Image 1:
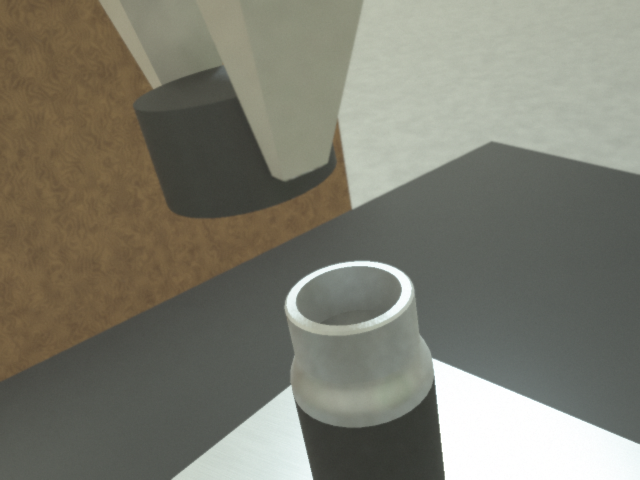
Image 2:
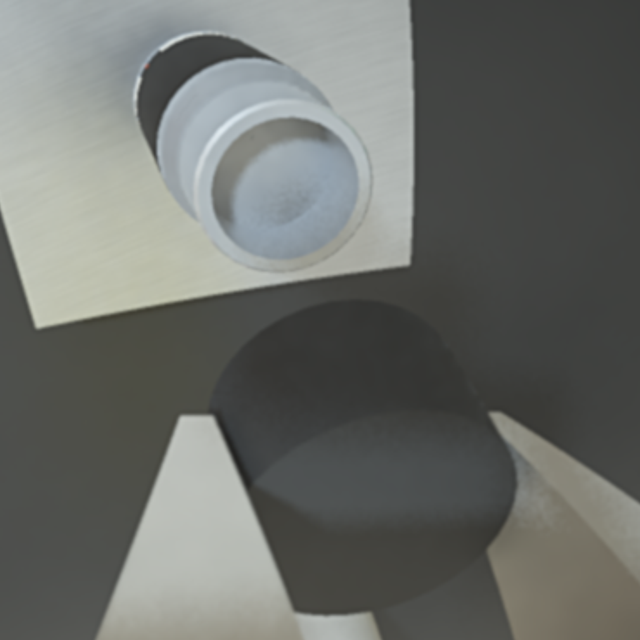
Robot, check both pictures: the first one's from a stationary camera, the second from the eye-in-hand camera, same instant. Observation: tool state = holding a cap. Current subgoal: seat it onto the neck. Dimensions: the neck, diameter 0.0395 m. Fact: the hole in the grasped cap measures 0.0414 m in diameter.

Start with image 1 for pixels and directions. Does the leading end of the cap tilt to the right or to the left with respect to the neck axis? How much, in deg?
3 deg right

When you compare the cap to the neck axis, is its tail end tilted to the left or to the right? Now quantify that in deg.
3 deg left

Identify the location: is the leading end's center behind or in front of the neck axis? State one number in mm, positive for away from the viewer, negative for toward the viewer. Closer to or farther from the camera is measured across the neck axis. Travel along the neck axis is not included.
-9.6

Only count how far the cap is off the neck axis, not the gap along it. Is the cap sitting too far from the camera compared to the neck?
No

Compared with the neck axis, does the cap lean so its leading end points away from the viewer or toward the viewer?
toward

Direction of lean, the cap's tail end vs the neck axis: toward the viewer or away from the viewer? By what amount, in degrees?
3 deg away
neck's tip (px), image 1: [348, 293]
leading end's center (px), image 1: [252, 180]
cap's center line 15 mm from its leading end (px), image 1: [236, 124]
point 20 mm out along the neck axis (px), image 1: [338, 235]
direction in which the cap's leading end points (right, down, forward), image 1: [0.22, 0.88, 0.42]
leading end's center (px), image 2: [335, 411]
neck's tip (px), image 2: [287, 191]
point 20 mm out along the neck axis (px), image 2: [318, 229]
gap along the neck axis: 45.7 mm
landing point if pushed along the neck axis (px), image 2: [269, 284]
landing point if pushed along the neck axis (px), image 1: [284, 324]

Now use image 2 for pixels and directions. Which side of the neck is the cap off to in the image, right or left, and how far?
Left, 0.9 mm

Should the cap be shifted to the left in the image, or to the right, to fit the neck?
It should be shifted to the right.
